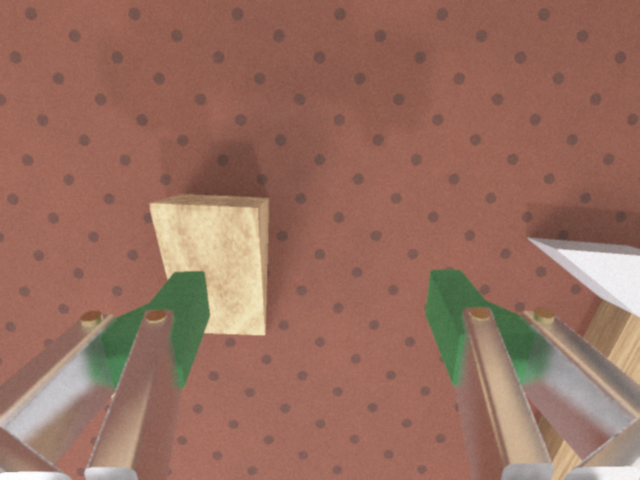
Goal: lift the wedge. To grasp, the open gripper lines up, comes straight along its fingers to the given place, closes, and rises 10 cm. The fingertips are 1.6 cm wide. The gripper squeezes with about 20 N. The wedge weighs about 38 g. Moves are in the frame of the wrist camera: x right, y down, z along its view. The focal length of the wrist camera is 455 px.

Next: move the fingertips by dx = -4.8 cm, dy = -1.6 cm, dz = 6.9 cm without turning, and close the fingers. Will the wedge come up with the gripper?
Yes

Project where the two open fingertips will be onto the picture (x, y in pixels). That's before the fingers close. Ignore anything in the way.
[138, 239] and [283, 238]

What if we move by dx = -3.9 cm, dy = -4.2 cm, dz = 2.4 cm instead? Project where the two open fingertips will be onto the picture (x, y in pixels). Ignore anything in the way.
[113, 166] and [300, 166]

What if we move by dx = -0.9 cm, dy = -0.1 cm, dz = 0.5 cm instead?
[182, 288] and [395, 286]

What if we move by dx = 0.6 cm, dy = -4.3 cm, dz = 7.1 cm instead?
[260, 181] and [403, 180]

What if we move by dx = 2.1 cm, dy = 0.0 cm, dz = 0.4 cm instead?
[278, 293] and [492, 291]

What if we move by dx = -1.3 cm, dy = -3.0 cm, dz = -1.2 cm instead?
[148, 187] and [389, 186]

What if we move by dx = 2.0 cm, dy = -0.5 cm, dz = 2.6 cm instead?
[282, 271] and [466, 270]

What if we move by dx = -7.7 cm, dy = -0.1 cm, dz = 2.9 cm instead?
[14, 281] and [195, 280]

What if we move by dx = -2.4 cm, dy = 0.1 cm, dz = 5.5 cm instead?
[182, 281] and [338, 280]
